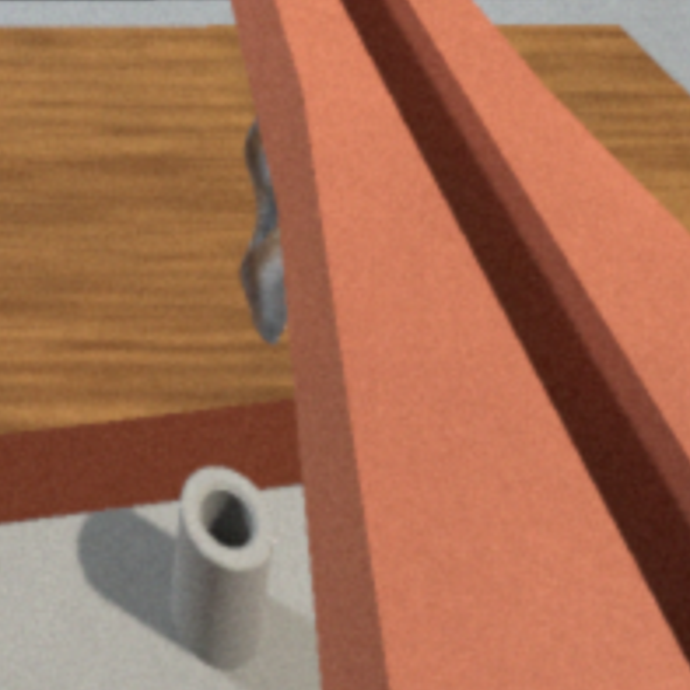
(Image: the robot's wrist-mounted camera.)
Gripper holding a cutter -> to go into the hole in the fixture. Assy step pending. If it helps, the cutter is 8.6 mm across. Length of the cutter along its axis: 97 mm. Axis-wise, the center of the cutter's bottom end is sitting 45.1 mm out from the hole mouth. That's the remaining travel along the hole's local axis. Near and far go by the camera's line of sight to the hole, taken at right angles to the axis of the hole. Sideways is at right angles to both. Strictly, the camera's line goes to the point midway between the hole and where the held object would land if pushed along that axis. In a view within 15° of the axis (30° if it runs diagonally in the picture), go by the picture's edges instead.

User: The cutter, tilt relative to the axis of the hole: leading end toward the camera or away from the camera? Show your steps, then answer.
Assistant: If it were straight, the cutter would be seen about 41° from end-on
It's seen about 51° from end-on
Its upper end leans 51 - 41 = 10° away from the camera, so its leading end points toward the camera
Answer: Toward
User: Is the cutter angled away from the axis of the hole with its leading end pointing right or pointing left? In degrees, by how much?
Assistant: Right, 4 degrees
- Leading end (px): (264, 323)
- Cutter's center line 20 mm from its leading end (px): (268, 211)
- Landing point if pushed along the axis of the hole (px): (239, 512)
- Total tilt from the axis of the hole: 11 degrees
